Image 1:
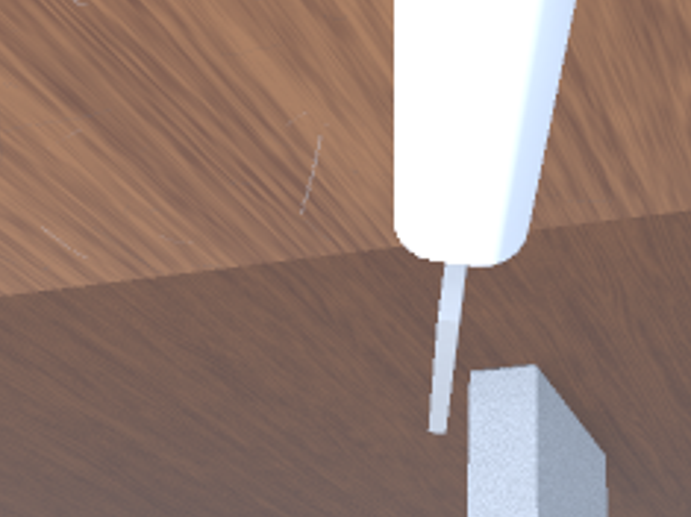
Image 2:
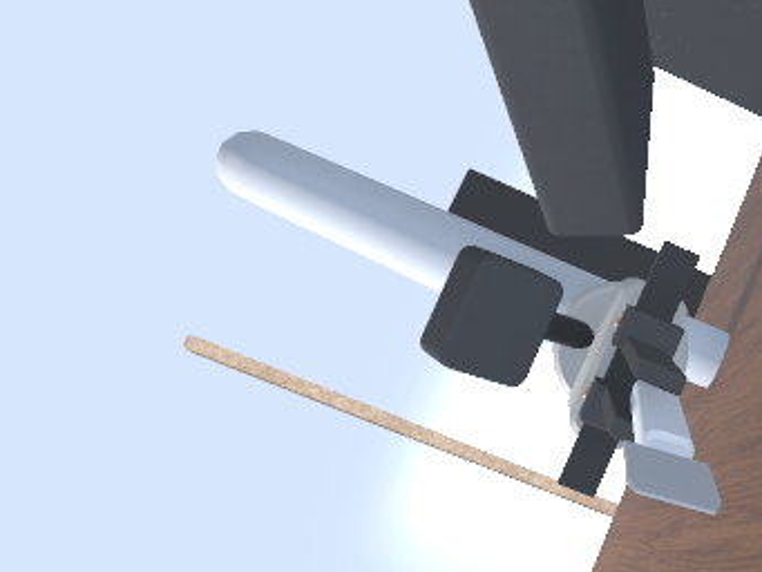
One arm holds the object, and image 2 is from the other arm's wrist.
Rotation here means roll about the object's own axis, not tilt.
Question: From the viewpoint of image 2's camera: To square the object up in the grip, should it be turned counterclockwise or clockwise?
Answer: clockwise
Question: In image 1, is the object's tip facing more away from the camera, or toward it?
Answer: away
